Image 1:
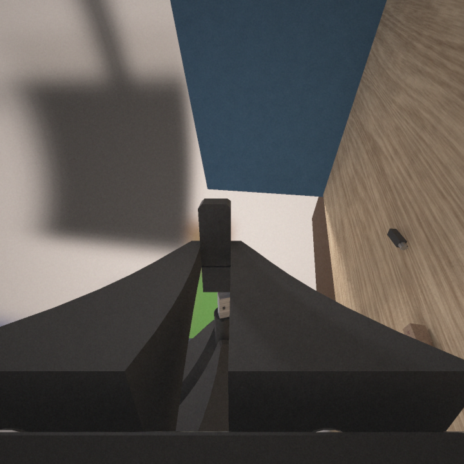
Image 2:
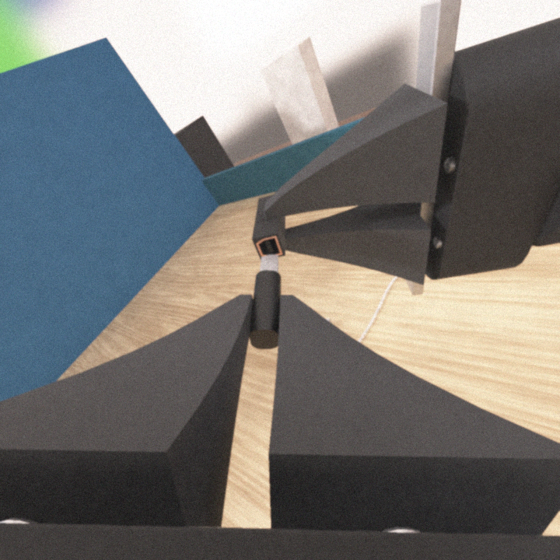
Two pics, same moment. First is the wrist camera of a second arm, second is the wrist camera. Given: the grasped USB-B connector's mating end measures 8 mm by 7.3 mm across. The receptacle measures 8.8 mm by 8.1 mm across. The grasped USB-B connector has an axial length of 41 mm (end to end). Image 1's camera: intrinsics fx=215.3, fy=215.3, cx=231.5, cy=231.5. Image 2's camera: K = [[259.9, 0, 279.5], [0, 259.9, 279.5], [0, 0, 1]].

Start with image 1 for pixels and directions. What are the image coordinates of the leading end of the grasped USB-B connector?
[225, 293]
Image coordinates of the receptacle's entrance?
[217, 284]
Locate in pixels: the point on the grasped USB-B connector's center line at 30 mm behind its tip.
[226, 338]
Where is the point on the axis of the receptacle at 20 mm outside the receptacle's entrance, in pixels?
[218, 316]
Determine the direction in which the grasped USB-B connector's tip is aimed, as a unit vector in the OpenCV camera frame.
[0.00, -0.92, -0.39]
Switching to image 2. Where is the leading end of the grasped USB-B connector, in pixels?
[270, 261]
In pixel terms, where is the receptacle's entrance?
[268, 247]
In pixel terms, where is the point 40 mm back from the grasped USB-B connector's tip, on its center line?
[264, 338]
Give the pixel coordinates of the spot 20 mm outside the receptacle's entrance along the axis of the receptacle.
[266, 277]
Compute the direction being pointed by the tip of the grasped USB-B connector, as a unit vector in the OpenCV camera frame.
[0.02, -0.69, 0.73]
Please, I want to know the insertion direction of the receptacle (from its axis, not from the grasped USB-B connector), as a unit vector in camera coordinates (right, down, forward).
[0.02, -0.68, 0.73]
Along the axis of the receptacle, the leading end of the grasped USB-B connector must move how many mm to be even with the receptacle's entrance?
5.5 mm
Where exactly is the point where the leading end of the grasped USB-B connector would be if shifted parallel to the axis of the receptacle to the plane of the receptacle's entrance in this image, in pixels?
[270, 254]
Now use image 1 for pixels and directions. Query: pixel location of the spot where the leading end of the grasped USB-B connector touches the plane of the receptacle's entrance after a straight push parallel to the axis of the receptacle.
[225, 283]
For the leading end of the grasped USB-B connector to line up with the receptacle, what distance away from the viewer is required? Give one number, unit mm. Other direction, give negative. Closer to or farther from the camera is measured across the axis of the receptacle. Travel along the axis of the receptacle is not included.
-0.1
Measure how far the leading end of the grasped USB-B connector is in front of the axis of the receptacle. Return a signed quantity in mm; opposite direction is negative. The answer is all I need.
-0.1
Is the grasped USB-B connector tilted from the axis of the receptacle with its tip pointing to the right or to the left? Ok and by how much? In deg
0 degrees
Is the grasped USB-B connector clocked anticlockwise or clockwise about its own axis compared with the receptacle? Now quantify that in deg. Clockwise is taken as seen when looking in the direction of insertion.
Clockwise, 15 degrees
